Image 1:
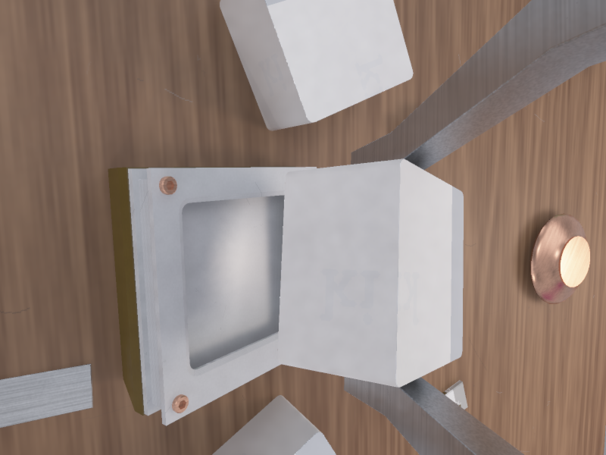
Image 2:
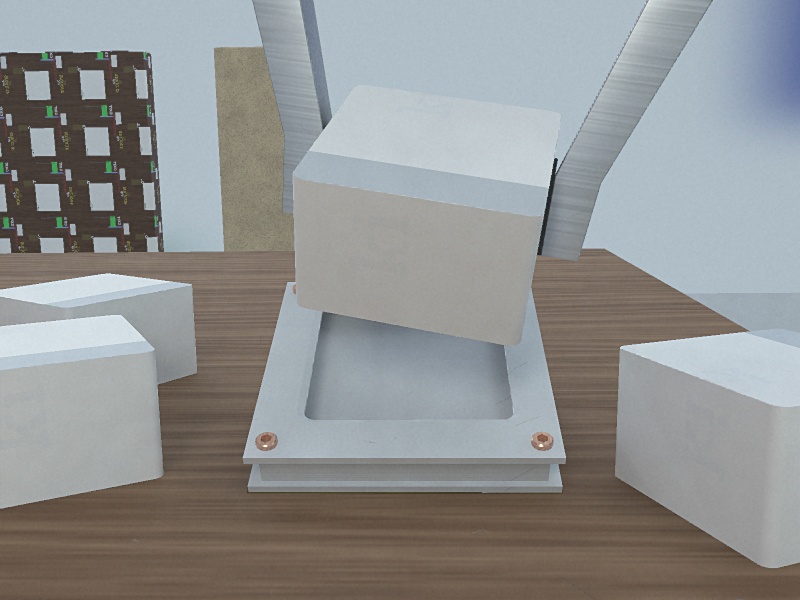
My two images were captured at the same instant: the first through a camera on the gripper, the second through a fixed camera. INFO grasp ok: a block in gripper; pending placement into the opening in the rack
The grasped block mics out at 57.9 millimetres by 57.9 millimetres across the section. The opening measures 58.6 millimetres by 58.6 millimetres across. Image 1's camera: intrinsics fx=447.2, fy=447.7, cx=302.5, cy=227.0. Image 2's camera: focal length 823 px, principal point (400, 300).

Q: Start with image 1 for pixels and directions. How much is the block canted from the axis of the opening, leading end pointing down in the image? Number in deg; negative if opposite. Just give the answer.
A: 5
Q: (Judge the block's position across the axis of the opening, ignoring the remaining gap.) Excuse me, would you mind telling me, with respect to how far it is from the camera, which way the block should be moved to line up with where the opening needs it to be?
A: Nearer the camera
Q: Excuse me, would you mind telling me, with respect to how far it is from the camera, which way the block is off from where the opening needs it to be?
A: Too far from the camera
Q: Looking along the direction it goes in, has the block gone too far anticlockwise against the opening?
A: No
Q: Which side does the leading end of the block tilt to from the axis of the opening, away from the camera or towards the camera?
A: towards
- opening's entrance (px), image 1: (249, 273)
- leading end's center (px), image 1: (331, 267)
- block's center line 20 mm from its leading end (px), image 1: (384, 269)
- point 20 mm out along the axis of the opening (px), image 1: (289, 280)
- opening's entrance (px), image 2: (409, 352)
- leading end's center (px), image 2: (427, 264)
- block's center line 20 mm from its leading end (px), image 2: (432, 200)
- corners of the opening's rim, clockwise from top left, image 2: (323, 300), (498, 299), (514, 416), (302, 416)
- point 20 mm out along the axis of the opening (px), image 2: (408, 297)
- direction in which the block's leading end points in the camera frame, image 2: [-0.05, 0.80, 0.60]
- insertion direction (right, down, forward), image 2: [0.02, 0.83, 0.55]
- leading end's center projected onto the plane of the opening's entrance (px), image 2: (427, 363)
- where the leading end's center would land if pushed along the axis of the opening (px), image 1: (259, 257)
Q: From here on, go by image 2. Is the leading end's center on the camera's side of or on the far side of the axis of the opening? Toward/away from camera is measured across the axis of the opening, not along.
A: camera's side
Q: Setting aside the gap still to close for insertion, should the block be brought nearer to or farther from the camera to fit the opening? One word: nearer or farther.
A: farther
